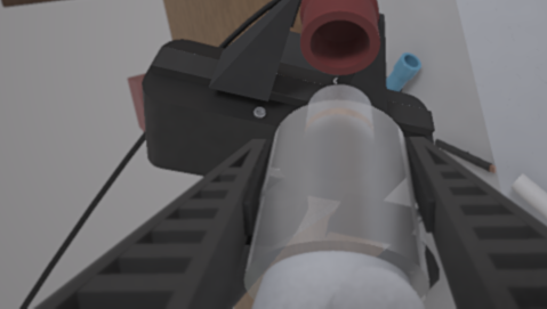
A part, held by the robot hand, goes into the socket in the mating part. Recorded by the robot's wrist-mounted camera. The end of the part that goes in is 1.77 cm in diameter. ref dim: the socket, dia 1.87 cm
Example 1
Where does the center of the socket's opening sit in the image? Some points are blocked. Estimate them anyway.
(340, 45)
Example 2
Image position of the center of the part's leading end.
(339, 107)
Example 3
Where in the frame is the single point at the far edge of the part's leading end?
(340, 128)
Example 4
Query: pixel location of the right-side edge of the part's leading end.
(369, 107)
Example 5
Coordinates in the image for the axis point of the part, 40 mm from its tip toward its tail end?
(336, 259)
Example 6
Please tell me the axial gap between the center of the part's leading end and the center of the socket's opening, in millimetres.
19 mm
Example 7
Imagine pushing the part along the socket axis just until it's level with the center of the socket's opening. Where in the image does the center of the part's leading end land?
(339, 64)
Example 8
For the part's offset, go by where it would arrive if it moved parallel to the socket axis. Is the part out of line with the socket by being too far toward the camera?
No
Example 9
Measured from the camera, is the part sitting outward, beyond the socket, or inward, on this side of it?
Outward
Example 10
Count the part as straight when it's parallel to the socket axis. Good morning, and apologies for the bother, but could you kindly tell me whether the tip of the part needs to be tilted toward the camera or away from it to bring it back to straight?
Toward
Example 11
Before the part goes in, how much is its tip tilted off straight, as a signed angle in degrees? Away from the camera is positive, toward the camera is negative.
+2.7°
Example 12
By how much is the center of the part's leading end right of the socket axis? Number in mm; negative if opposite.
0
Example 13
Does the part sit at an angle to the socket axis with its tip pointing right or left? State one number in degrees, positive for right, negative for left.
1.3
